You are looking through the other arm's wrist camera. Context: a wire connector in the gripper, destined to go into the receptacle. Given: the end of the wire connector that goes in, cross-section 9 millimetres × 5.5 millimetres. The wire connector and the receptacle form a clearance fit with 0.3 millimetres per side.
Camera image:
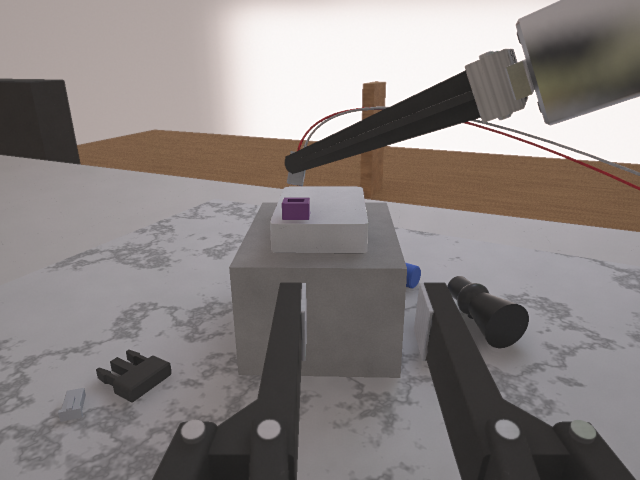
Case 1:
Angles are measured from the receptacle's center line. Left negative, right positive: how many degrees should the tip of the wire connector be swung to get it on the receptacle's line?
12°
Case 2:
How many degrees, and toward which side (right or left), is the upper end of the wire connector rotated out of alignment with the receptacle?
12° to the right
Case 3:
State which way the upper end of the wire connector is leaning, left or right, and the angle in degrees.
Right, 12 degrees
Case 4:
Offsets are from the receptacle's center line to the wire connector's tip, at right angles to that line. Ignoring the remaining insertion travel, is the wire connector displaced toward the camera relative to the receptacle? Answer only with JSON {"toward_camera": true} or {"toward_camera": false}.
{"toward_camera": true}
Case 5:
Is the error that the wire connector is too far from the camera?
No
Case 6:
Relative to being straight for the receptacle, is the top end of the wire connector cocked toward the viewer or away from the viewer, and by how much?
Away from the viewer, 20°
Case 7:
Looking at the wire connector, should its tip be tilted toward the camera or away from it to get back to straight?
away
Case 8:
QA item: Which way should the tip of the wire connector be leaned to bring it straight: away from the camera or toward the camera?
The tip should be leaned 20° away from the camera.
